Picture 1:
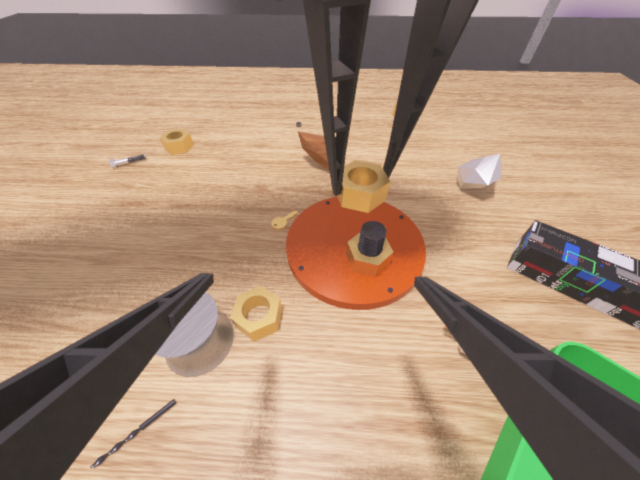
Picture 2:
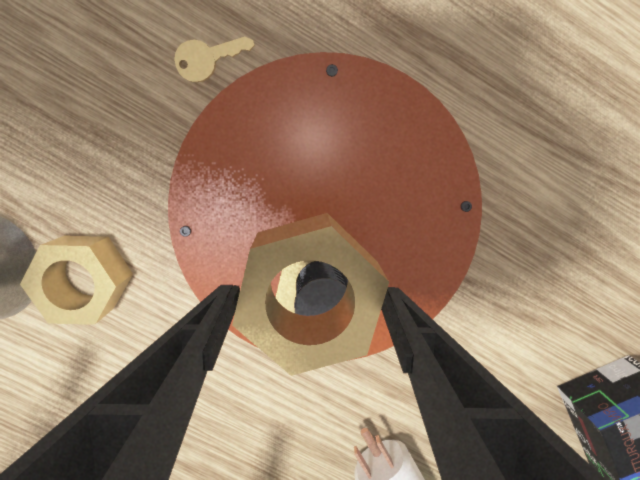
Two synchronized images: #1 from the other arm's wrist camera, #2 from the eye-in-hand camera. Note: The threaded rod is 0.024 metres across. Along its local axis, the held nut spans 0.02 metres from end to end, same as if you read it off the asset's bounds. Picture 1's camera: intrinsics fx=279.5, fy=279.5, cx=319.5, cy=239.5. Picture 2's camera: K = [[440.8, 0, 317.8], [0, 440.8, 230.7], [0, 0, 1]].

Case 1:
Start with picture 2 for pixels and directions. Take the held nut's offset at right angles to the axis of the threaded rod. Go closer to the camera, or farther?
Farther.

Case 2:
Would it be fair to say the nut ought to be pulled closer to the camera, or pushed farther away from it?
pushed

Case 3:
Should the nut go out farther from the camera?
Yes

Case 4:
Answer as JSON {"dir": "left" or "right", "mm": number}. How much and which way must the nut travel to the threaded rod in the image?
{"dir": "right", "mm": 5.0}

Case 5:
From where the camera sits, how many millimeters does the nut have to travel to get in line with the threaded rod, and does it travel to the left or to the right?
5.0 mm, to the right
